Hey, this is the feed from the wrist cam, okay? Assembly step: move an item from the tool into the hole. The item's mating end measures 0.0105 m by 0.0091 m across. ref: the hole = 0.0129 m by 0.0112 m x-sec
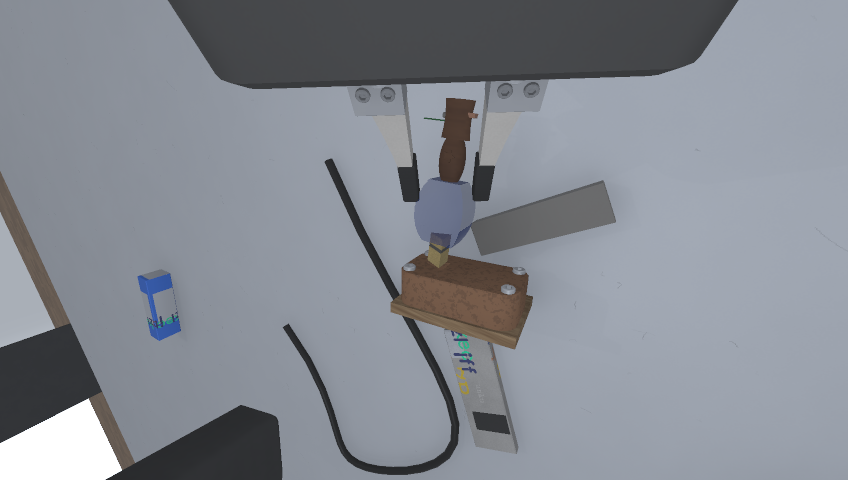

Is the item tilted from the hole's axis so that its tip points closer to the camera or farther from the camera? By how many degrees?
farther, 3 degrees
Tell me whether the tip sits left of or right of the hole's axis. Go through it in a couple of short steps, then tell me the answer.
Tip at [437, 263], hole at [439, 265]
Gap along the axis ≈ 2.5 mm
Pushed straight in, it lands at [437, 267]
Its miss has a component of 2.2 px left
Scale that way ≈ 1.92 px/mm
Offset = 2.2 / 1.92 = 1.1 mm
Answer: left
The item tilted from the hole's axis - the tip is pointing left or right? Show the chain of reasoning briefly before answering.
Tip at [437, 263]
50 mm back along its center line: [451, 165]
If it were straight, that would be at [441, 163]
The difference has a component of 9.8 px right
At about 2.16 px/mm, that's 9.8 / 2.16 = 4.5 mm
Its back end leans asin(4.5 / 50) = 5° that way, so its tip points left
Answer: left
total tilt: 6 degrees
